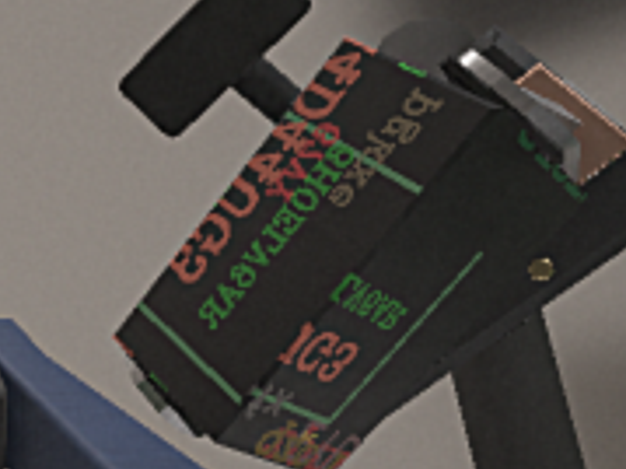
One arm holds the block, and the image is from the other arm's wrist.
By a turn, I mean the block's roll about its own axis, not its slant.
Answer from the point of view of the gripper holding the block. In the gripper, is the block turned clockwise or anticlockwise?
Clockwise

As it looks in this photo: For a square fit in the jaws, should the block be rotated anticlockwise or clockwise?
Clockwise

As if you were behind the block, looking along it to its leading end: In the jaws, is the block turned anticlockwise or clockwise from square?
Clockwise

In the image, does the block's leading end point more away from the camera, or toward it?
Toward

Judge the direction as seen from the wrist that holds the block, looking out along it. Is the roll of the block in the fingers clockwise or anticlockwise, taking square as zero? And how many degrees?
Clockwise, 12°
